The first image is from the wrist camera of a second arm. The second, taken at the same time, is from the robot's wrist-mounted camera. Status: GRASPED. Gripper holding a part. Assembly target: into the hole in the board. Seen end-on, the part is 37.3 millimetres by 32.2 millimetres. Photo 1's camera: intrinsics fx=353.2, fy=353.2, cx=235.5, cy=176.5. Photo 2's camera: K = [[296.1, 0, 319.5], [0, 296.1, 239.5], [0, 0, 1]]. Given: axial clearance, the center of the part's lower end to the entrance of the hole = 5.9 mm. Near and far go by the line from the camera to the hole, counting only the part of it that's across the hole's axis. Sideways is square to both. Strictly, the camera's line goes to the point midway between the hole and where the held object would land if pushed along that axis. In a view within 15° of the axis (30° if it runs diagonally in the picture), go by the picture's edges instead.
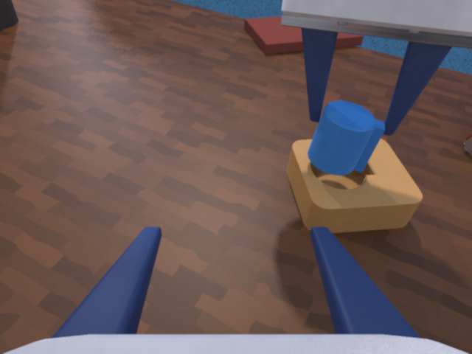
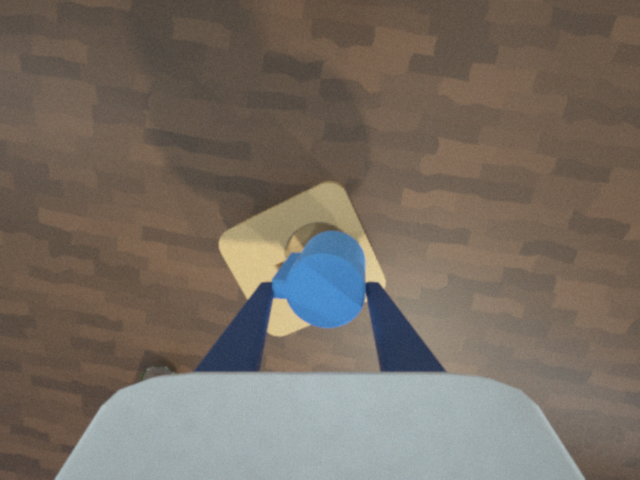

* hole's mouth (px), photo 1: (338, 168)
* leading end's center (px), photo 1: (330, 160)
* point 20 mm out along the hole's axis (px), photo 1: (346, 146)
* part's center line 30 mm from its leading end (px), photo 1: (346, 123)
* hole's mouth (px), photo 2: (320, 257)
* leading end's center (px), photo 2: (333, 260)
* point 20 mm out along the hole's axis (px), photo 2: (317, 270)
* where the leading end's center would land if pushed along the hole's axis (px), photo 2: (333, 257)
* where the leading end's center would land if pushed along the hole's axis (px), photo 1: (328, 166)
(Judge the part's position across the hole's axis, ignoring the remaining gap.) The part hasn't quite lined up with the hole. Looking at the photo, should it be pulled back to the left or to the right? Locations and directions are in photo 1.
It should be pulled back to the right.
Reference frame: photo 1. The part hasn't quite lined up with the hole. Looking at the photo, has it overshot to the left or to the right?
It has overshot to the left.
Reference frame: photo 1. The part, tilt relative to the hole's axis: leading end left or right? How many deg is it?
left, 4.8 deg
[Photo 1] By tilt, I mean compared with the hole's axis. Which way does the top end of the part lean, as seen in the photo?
Right
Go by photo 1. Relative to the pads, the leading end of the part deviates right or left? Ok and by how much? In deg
left, 8.2 deg
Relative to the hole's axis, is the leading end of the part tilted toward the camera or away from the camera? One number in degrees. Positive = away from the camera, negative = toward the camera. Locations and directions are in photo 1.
-3.4
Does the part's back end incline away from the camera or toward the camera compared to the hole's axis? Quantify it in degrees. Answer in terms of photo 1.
away, 3.4 deg
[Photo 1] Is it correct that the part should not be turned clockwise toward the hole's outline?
Yes
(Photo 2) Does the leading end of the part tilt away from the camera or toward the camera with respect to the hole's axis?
toward
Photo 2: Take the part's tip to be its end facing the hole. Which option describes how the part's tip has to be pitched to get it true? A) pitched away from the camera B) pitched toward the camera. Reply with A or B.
A
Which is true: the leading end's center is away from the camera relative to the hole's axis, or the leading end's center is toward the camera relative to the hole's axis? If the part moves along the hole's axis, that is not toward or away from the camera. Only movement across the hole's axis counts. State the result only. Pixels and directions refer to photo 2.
toward
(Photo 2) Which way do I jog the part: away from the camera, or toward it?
away
